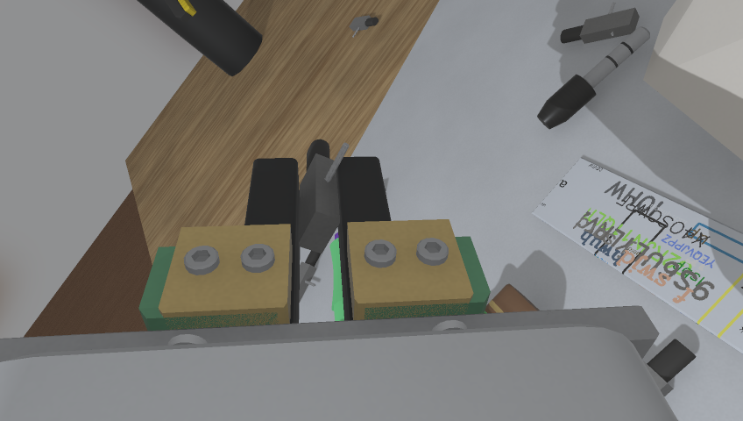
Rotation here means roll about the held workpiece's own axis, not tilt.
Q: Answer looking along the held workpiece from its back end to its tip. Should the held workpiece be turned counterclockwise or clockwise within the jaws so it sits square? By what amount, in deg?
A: counterclockwise, 25 degrees

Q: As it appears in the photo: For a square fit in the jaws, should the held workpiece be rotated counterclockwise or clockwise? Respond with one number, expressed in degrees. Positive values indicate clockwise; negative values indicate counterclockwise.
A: -25
